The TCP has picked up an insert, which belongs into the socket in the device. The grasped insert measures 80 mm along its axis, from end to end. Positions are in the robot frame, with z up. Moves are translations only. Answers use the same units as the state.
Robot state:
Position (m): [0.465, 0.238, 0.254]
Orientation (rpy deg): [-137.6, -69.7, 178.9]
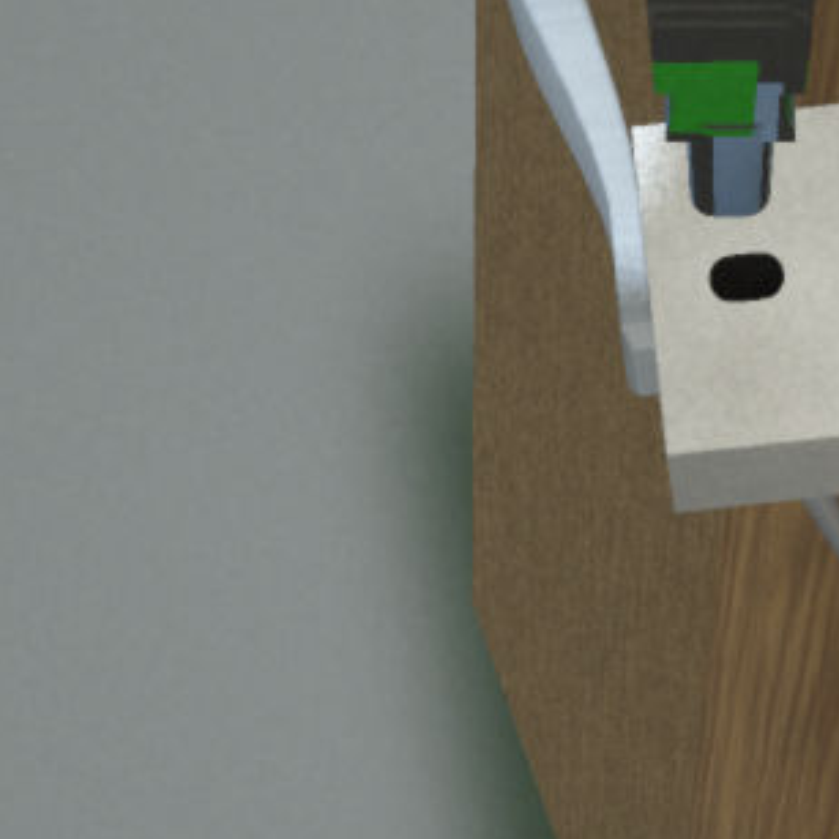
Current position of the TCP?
[0.465, 0.238, 0.254]
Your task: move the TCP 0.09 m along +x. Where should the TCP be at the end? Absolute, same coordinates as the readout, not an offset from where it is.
[0.555, 0.238, 0.254]
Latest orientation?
[-137.6, -69.7, 178.9]
